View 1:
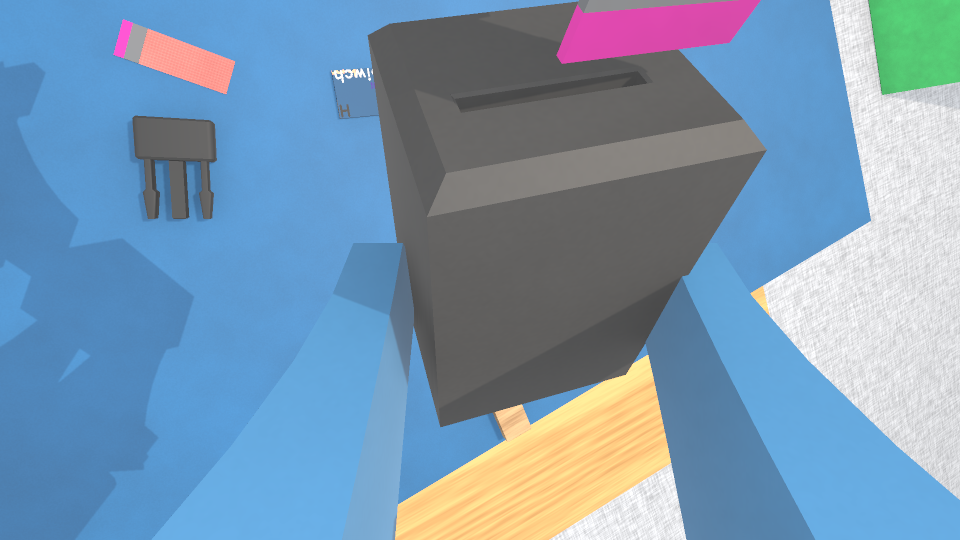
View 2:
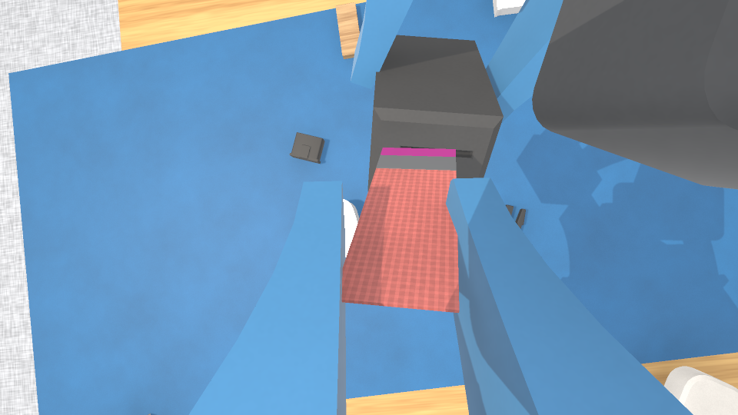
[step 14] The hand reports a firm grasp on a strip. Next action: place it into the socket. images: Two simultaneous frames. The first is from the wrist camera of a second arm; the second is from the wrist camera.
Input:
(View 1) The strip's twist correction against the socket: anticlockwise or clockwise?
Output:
The twist correction is clockwise.

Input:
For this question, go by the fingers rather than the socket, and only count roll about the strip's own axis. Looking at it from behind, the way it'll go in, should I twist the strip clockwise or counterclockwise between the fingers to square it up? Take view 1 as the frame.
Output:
clockwise

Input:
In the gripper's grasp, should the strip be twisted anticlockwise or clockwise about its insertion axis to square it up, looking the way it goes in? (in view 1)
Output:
Clockwise

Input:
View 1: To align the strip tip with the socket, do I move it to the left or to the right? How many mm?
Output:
left, 6.7 mm

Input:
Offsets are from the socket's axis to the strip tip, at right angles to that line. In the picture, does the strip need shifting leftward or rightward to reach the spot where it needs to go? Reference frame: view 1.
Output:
It needs shifting leftward.

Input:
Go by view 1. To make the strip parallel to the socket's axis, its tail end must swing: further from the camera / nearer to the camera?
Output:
further

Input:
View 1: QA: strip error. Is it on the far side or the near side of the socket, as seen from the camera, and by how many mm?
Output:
Near side, 0.8 mm

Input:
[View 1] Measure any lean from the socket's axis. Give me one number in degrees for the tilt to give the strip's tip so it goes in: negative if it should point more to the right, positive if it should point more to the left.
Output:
-12°

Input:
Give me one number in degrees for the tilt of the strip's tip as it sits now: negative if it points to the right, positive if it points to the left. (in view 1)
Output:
+12°
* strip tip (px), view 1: [649, 48]
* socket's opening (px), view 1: [554, 88]
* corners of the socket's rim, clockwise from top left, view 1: [454, 95], [638, 68], [649, 81], [461, 110]
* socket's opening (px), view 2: [436, 152]
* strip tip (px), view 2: [418, 150]
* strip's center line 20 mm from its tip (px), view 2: [411, 195]
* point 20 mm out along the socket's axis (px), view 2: [443, 208]
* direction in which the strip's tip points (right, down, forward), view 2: [0.17, -0.54, 0.82]
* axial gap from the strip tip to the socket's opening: 5.5 mm
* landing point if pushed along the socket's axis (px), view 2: [417, 136]
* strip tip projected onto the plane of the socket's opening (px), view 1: [629, 108]

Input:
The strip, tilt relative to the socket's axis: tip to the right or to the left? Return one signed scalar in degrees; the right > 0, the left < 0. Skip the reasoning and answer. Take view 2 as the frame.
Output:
5

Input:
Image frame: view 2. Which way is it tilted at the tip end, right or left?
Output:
right

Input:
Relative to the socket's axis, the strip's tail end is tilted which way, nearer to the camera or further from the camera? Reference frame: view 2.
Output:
nearer
